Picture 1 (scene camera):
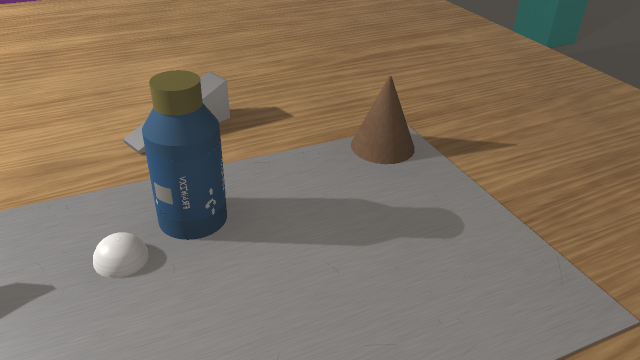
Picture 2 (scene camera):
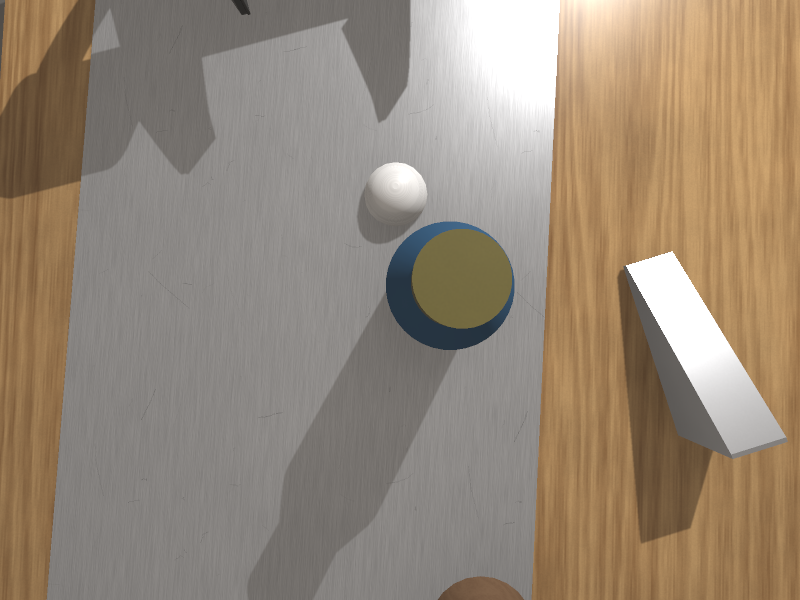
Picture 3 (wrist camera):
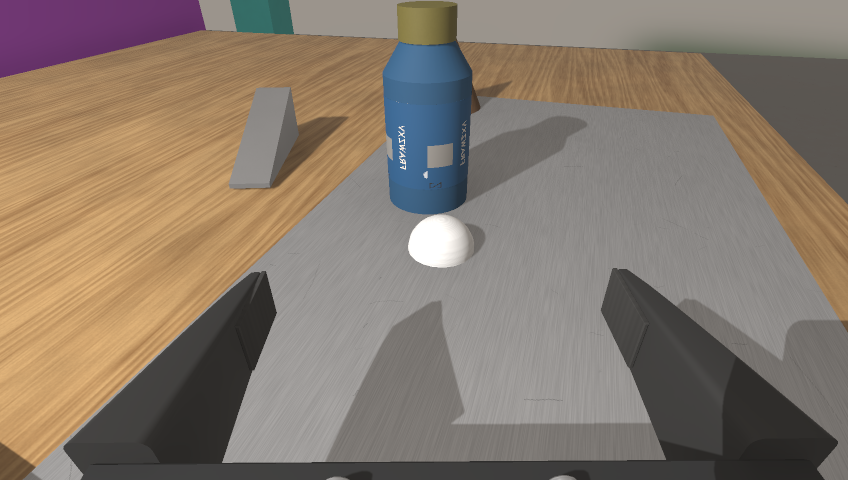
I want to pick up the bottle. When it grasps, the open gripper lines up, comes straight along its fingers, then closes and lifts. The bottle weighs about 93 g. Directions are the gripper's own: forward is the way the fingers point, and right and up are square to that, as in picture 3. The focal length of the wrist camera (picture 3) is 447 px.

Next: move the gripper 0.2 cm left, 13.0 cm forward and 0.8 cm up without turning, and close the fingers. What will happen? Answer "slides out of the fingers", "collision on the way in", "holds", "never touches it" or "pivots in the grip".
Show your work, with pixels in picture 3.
Open fingertips: (336, 112) and (518, 110)
Their height above the table: 5.1 cm
Way in: clear.
The fingers overlap it by 1.6 cm from their tips.
Width at the pads: 4.2 cm
Once gripped, the pads press on it about 15° from head-on.
Weight: about 93 g
Center of mass: (427, 122)
The pads can hold that.
Answer: holds

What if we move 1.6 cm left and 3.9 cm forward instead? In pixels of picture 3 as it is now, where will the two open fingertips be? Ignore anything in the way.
(257, 219) and (521, 216)

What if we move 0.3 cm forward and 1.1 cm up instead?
(266, 253) and (612, 250)
